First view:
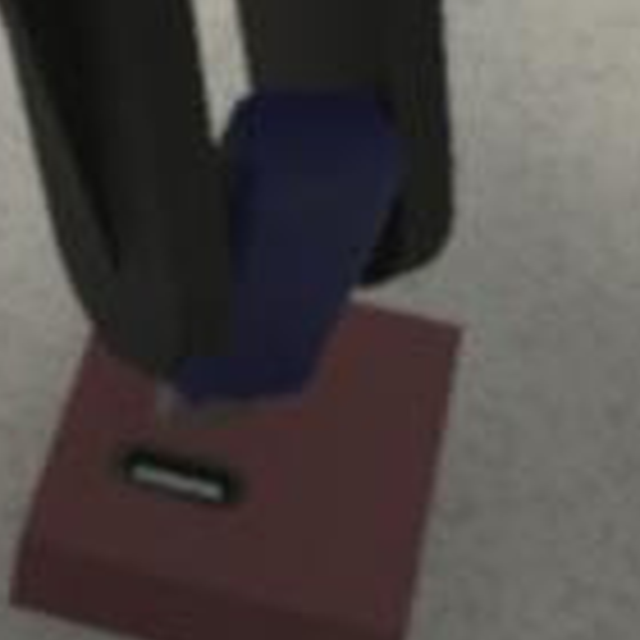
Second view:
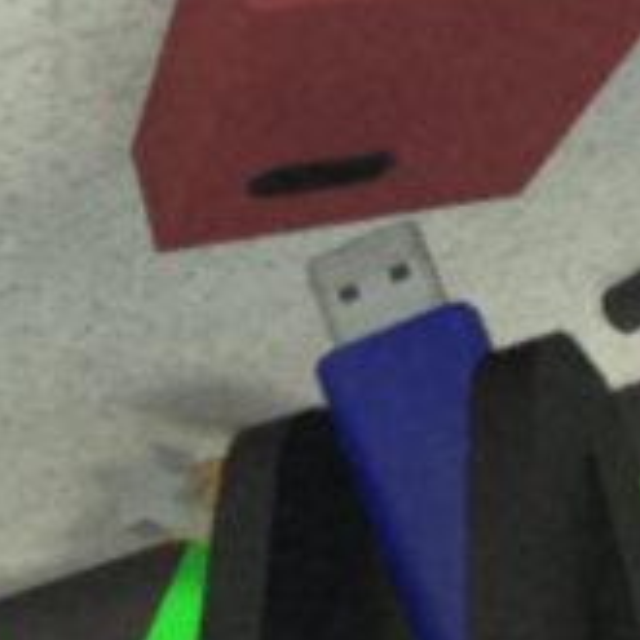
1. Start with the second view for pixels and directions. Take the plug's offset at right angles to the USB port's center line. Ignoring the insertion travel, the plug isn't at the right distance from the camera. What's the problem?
It's too close to the camera.
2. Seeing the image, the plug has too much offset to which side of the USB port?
The right
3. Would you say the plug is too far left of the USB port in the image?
No
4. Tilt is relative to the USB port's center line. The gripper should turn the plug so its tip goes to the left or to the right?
So the tip goes to the right.
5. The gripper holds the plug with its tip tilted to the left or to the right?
The tip is tilted to the left.
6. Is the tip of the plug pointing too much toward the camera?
Yes
